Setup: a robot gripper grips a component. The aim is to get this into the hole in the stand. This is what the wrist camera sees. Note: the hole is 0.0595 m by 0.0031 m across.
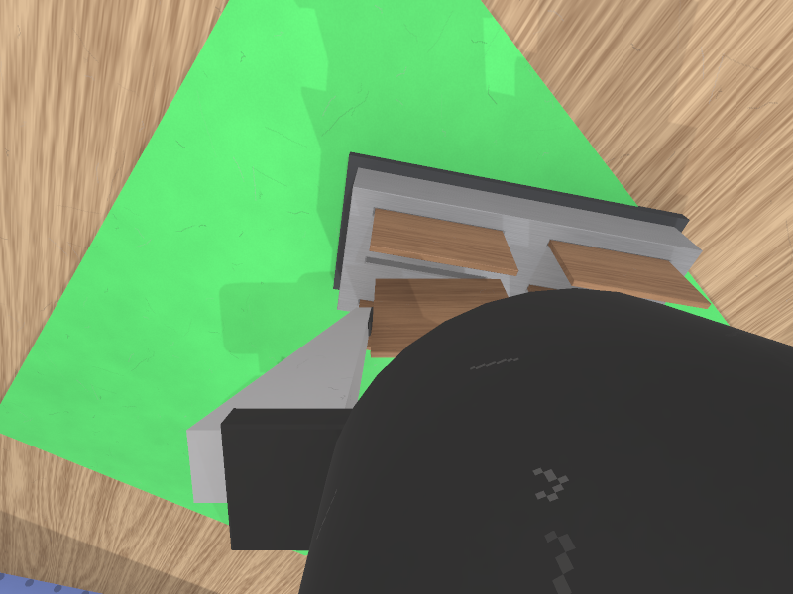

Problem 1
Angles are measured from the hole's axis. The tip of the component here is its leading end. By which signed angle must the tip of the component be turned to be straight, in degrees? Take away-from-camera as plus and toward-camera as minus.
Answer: -4°

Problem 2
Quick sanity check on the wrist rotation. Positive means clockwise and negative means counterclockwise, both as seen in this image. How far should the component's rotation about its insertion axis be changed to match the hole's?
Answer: 10°

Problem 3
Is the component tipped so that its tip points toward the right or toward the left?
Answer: Its tip points toward the left.

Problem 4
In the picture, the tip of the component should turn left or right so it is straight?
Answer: right

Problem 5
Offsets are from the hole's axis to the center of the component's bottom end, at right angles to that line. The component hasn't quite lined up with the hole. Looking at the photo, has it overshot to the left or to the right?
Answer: It has overshot to the right.

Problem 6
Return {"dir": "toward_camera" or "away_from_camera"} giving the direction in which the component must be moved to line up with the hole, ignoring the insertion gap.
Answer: {"dir": "toward_camera"}

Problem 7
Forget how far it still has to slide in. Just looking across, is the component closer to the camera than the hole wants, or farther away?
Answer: farther away
